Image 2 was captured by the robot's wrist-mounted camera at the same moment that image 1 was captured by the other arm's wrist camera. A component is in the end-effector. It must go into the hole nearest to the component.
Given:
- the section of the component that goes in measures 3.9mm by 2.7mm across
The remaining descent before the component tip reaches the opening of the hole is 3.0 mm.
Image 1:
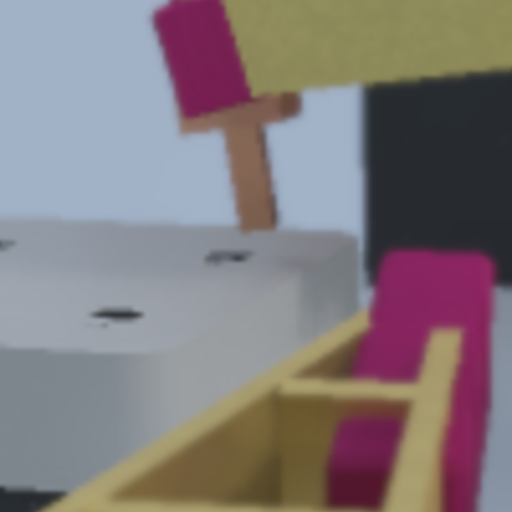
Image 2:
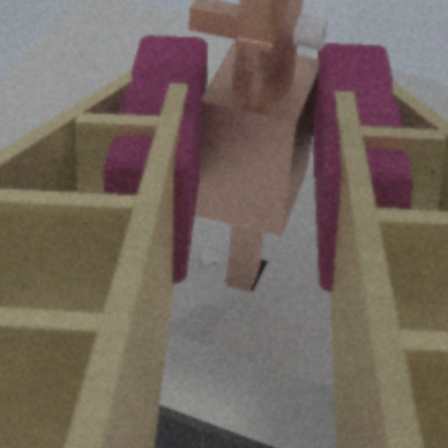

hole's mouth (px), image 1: (229, 256)
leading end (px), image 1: (260, 229)
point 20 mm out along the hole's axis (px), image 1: (221, 75)
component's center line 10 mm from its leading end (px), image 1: (245, 139)
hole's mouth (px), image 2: (246, 271)
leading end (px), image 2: (242, 277)
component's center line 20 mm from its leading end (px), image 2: (258, 124)
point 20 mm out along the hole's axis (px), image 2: (251, 138)
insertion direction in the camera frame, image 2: [0.00, 0.77, 0.63]
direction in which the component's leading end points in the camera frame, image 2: [-0.06, 0.84, 0.53]
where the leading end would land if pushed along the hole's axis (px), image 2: (242, 296)
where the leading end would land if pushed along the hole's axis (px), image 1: (261, 256)
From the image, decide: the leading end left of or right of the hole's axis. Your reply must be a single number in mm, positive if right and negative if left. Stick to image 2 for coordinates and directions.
0
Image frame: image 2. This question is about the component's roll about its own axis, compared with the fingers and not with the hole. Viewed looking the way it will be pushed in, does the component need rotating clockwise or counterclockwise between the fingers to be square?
counterclockwise
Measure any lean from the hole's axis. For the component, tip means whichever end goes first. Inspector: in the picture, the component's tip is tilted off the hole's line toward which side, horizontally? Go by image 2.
Left
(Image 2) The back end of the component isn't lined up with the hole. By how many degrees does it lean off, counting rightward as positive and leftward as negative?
+3°
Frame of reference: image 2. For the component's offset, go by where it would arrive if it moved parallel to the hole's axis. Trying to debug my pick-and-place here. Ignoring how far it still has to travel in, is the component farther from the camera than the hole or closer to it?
Closer
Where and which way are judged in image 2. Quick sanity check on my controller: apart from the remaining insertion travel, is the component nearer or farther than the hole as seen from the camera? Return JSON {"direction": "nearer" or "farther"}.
{"direction": "nearer"}
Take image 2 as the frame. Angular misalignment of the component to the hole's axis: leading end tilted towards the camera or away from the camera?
towards
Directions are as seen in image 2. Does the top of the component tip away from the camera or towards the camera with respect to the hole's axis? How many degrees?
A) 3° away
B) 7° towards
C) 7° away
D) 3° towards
C
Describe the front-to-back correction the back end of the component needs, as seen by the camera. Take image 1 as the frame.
Leaning toward the camera
